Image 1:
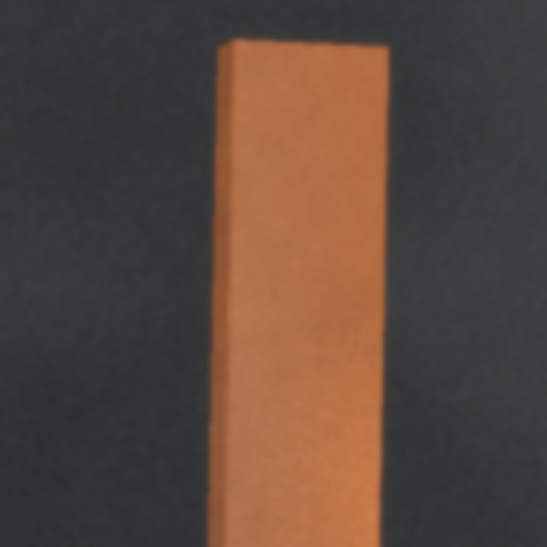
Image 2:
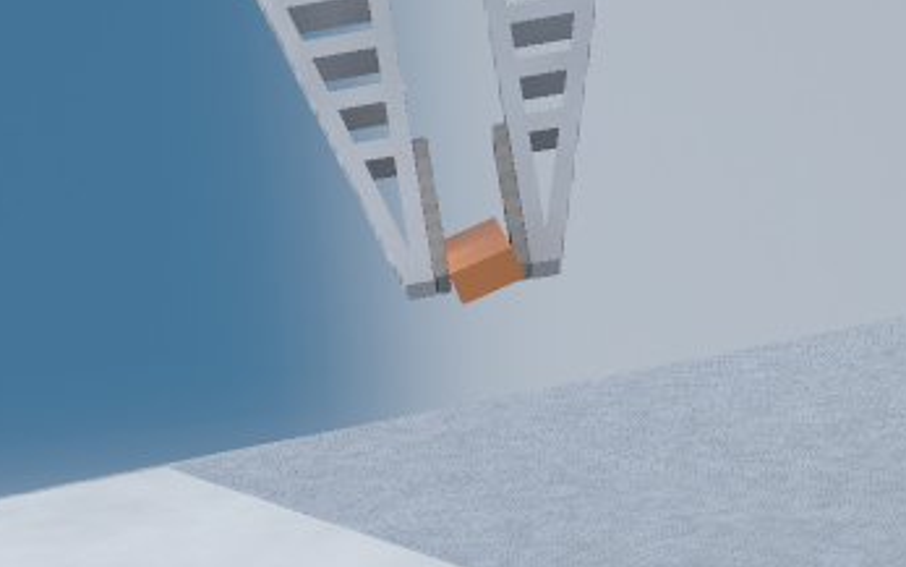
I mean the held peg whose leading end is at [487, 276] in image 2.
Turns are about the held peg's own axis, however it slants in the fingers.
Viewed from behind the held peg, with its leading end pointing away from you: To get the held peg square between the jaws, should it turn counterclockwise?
yes
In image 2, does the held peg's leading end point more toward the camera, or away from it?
toward
